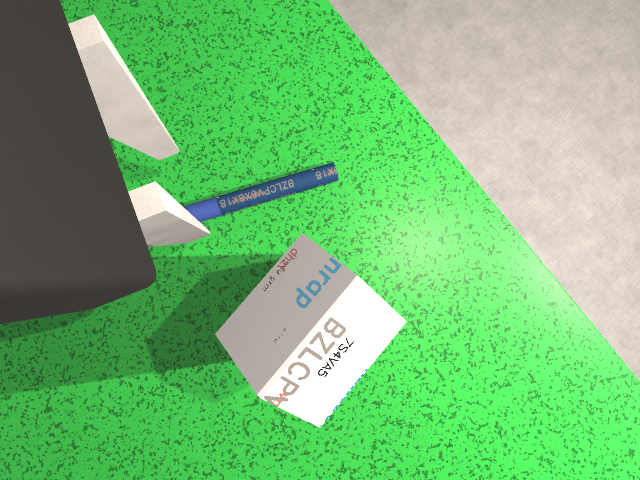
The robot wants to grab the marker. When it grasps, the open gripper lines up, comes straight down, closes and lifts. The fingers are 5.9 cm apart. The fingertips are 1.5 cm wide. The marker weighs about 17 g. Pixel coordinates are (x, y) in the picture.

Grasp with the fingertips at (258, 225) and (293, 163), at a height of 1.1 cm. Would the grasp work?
No.
